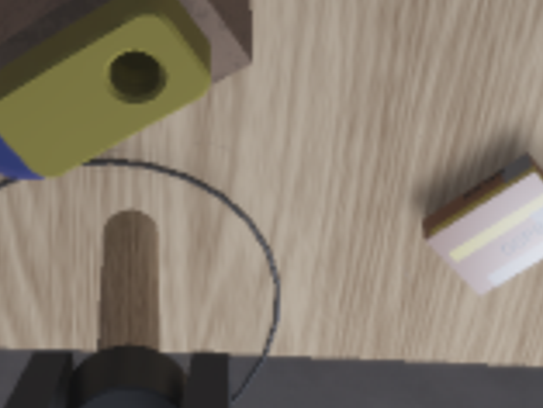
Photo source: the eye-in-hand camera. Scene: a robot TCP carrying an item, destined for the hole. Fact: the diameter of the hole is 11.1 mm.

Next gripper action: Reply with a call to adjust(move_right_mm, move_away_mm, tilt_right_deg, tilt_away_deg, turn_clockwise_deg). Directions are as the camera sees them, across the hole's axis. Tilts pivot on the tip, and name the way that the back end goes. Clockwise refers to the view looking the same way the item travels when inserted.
adjust(-2.7, -17.6, -2, 7, 0)

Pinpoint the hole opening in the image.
(134, 76)

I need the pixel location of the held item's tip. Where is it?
(130, 233)

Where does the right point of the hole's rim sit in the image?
(161, 79)

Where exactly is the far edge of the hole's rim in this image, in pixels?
(132, 99)

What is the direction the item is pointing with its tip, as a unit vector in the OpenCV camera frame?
[-0.15, -0.68, 0.72]

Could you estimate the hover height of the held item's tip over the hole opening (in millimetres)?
30 mm

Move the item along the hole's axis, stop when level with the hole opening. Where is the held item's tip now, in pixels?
(139, 146)
